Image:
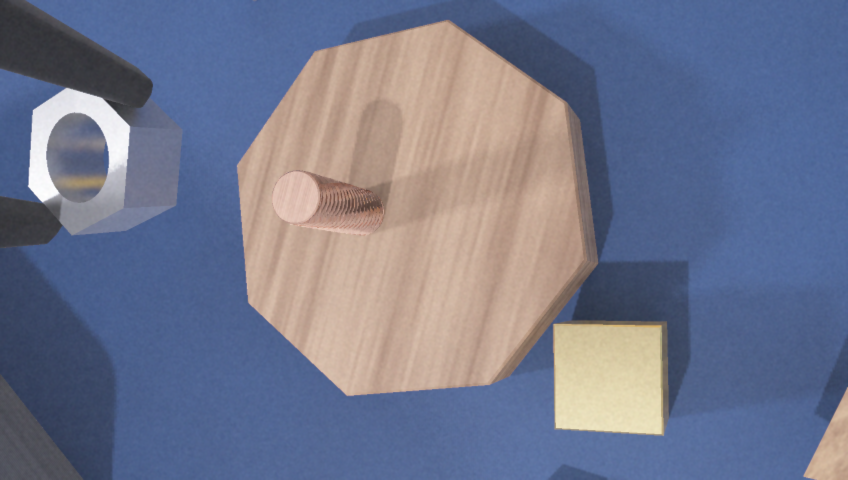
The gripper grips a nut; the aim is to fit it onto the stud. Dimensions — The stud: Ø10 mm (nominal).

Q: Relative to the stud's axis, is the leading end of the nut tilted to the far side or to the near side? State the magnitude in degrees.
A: 5° to the near side
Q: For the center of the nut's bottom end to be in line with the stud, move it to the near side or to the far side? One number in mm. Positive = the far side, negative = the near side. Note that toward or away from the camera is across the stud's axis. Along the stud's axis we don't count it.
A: -0.2
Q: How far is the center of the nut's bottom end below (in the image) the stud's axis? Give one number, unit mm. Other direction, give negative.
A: -0.2
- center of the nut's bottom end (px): (133, 158)
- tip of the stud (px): (294, 197)
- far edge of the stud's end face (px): (271, 191)
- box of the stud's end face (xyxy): [271, 170, 319, 224]
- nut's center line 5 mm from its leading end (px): (101, 158)
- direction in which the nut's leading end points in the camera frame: [0.44, -0.08, 0.89]
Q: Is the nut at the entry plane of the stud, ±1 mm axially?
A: no
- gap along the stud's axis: 41.3 mm
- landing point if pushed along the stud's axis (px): (294, 195)
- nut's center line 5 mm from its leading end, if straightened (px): (105, 152)
